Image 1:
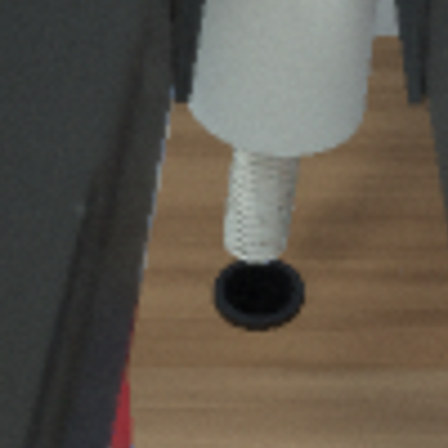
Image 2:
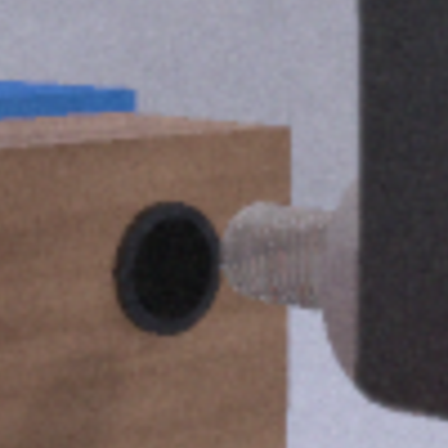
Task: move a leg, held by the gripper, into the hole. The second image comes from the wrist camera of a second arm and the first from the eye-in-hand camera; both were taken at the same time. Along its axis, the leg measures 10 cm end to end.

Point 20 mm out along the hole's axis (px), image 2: (338, 299)

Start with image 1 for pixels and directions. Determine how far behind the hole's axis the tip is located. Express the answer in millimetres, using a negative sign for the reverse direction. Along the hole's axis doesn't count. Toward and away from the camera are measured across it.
-2.7

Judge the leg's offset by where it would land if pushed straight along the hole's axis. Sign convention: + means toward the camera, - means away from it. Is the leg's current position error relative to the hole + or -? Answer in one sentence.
The error is +.
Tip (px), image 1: (254, 239)
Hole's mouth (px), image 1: (258, 288)
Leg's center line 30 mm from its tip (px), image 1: (284, 32)
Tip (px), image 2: (257, 251)
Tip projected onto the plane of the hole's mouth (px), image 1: (255, 305)
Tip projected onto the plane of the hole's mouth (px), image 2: (176, 237)

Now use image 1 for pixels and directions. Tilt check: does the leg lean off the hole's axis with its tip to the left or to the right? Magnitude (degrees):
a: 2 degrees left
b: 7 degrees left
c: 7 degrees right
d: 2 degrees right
b

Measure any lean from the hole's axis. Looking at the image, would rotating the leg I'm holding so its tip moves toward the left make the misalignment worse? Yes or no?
Yes
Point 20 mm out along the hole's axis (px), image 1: (257, 158)

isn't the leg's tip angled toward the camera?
no

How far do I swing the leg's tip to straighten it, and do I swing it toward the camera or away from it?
2°, toward the camera
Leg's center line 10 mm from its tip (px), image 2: (332, 262)
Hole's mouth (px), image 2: (173, 269)
